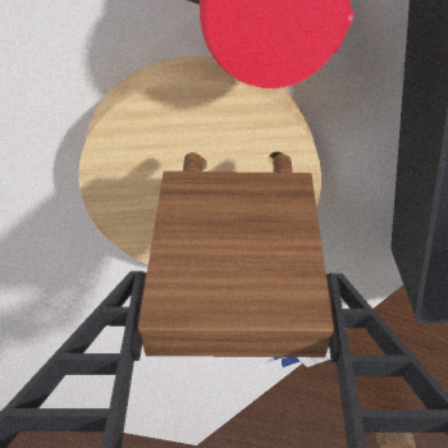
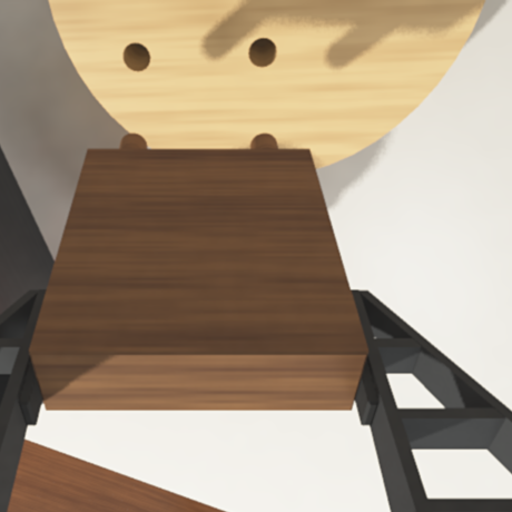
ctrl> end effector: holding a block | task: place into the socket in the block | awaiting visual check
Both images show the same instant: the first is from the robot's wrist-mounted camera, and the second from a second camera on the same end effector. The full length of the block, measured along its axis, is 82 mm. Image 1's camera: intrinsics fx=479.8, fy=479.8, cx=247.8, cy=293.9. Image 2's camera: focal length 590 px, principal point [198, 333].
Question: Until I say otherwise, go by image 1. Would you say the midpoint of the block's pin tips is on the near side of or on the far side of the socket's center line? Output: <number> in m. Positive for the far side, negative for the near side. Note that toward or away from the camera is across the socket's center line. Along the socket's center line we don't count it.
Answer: -0.0150

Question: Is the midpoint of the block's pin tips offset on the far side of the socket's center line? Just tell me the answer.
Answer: no

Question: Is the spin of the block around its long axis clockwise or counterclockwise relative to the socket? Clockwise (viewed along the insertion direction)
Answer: clockwise

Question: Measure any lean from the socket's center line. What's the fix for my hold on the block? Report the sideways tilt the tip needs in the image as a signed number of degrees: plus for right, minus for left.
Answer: -3°

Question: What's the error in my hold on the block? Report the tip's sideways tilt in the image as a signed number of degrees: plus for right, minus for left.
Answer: 3°

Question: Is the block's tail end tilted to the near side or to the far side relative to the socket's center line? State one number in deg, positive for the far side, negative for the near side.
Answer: 1
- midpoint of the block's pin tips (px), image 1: [237, 160]
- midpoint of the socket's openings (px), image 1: [237, 161]
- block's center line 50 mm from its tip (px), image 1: [236, 257]
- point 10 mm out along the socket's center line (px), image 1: [238, 175]
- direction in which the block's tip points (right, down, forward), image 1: [-0.01, -0.79, 0.62]
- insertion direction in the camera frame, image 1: [-0.07, -0.77, 0.63]
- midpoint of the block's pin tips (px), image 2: [198, 144]
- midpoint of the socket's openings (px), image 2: [199, 55]
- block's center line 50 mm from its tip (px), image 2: [198, 261]
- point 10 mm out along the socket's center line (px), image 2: [196, 69]
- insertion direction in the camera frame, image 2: [0.06, -0.71, 0.70]
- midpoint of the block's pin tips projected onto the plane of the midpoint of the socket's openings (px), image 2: [203, 110]
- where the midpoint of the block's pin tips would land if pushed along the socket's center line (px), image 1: [235, 130]
